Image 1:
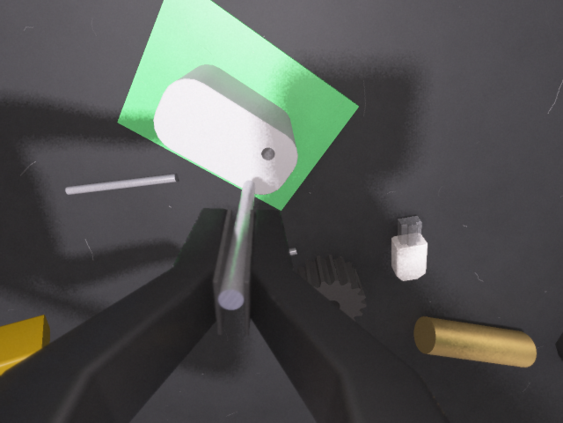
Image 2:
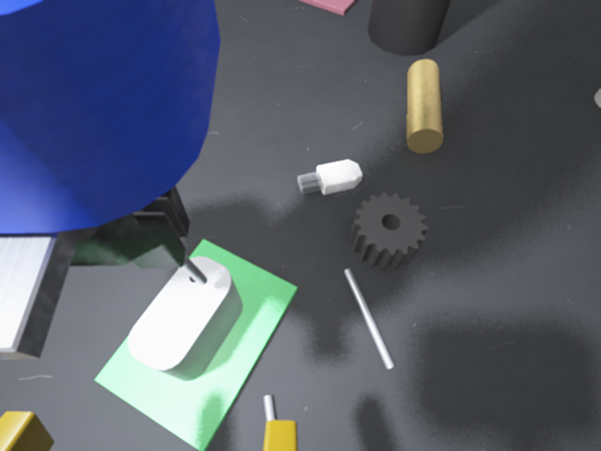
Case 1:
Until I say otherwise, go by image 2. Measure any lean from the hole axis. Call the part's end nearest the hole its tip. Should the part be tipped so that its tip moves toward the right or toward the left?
Its tip should move toward the left.
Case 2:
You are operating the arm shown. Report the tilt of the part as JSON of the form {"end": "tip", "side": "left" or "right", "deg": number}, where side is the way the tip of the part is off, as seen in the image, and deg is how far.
{"end": "tip", "side": "right", "deg": 7}
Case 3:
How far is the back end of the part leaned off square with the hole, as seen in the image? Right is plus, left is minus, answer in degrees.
-7°
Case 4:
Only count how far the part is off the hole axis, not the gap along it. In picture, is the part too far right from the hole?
Yes
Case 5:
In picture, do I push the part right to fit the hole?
No
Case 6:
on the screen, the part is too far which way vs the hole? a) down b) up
a
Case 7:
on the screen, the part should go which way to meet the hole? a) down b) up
b
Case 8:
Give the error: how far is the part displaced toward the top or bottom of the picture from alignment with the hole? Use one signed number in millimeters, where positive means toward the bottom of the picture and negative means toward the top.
+6.2 mm
